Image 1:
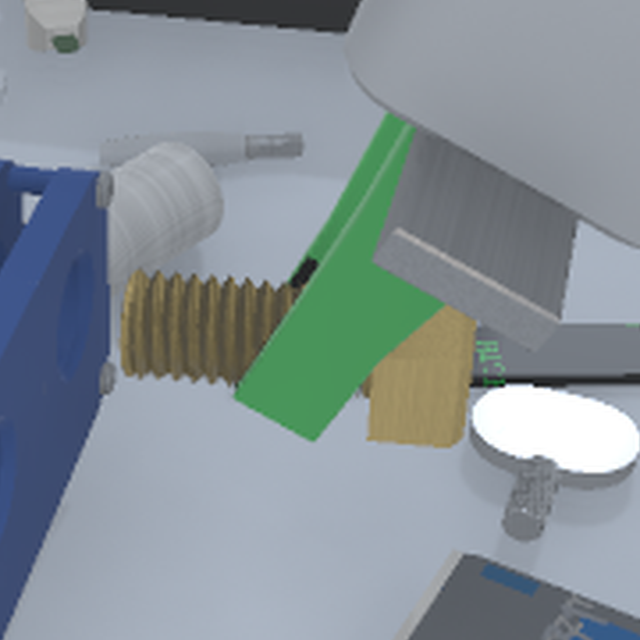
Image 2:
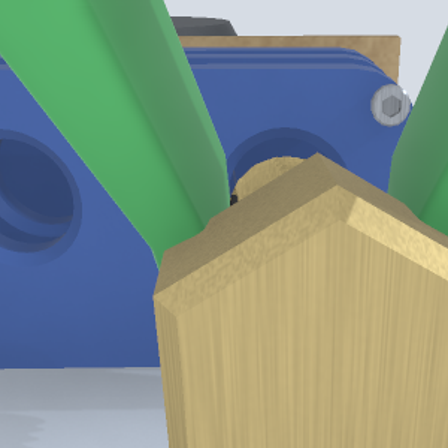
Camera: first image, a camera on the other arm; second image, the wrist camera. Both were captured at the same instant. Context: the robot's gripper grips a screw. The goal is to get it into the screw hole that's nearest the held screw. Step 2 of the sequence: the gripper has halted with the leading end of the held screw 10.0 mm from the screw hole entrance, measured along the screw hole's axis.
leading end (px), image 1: (129, 323)
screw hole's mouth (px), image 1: (75, 315)
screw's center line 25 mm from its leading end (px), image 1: (269, 334)
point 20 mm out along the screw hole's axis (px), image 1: (184, 331)
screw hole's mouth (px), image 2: (285, 199)
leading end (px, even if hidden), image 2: (285, 216)
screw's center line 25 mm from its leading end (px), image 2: (299, 266)
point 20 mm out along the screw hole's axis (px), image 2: (286, 236)
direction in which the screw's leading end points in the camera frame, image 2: [-0.09, -0.48, 0.87]
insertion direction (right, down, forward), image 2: [-0.03, -0.51, 0.86]
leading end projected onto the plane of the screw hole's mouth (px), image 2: (285, 199)
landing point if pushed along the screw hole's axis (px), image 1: (75, 315)
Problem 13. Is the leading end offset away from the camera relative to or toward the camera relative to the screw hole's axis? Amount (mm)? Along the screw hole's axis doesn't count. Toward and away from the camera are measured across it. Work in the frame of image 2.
0 mm
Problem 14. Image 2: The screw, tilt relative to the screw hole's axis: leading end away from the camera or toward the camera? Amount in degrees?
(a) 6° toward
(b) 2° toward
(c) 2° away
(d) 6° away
c
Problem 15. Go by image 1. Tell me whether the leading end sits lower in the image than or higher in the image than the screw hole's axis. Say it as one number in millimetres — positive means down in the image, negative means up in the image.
0
